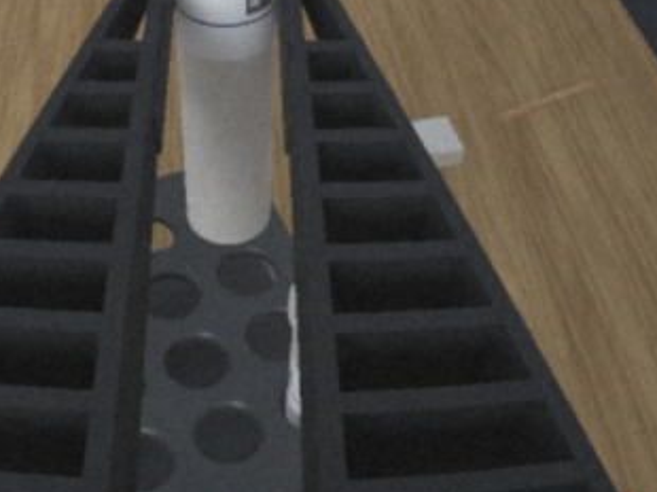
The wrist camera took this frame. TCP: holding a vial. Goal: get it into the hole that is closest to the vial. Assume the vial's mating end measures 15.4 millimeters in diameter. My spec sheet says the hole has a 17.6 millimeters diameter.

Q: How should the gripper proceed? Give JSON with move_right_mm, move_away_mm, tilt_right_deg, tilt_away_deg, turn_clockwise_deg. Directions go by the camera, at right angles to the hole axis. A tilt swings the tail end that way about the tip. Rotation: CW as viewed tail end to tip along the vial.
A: {"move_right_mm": -0.6, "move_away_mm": -0.5, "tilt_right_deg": 0, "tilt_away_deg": 0, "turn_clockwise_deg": 0}
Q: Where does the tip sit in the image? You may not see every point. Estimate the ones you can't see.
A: (228, 215)
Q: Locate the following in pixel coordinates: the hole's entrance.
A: (229, 431)
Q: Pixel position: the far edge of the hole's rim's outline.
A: (228, 403)
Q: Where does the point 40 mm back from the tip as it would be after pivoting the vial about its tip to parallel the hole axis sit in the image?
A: (226, 50)
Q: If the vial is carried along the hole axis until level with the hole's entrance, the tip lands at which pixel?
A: (231, 430)
